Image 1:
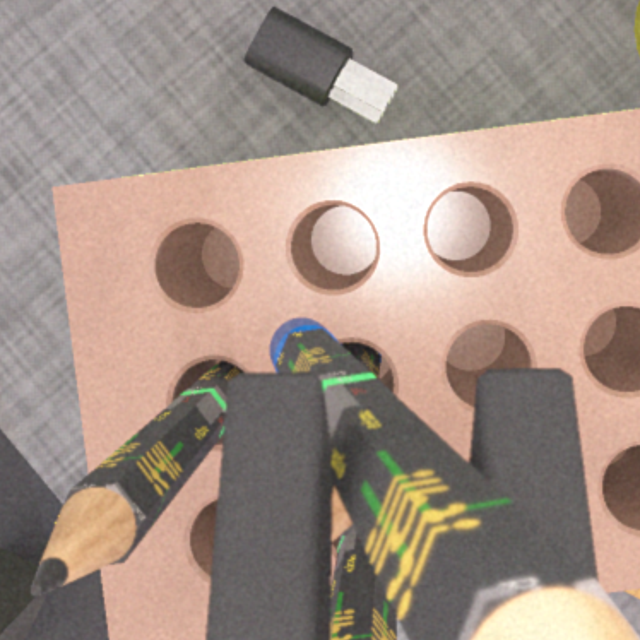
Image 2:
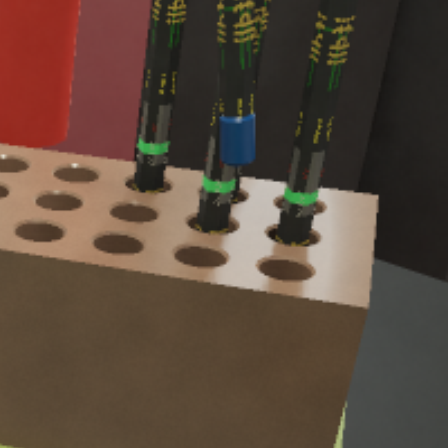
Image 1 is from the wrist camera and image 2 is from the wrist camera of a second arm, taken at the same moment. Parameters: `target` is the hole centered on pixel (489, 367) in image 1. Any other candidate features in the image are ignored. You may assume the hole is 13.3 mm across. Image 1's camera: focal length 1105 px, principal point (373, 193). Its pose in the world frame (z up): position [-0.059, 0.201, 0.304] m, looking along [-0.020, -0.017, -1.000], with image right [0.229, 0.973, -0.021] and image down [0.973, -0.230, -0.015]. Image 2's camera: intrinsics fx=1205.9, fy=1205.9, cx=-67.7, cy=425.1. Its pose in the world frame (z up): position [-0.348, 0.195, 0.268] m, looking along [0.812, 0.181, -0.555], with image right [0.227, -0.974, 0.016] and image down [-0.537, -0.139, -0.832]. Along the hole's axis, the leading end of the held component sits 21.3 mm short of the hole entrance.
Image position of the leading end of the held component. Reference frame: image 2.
(238, 162)
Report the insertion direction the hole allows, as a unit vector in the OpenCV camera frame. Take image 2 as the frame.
[-0.02, 0.83, 0.55]
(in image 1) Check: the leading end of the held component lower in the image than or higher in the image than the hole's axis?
Higher
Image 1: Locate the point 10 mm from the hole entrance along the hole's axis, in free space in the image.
(494, 377)
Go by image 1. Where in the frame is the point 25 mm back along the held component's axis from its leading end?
(319, 374)
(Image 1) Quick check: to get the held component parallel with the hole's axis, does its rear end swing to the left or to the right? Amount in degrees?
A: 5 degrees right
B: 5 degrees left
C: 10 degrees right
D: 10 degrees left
D
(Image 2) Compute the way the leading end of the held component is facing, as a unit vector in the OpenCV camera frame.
[0.14, 0.86, 0.49]
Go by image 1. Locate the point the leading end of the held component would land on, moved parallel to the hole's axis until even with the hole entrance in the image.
(312, 331)
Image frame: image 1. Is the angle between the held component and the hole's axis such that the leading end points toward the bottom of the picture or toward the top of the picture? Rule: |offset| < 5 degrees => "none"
none
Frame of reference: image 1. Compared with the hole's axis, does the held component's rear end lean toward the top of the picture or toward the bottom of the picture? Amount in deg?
0 degrees
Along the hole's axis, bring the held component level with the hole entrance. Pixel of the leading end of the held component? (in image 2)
(225, 238)
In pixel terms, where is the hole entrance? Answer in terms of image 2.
(134, 211)
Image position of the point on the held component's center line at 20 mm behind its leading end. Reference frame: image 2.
(236, 83)
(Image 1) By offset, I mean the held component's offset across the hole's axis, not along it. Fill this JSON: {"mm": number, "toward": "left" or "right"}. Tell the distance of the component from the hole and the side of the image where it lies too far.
{"mm": 27.3, "toward": "left"}
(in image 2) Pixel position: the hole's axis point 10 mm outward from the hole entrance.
(138, 177)
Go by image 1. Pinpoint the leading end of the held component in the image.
(300, 348)
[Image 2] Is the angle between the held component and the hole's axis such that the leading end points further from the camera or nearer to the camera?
Nearer
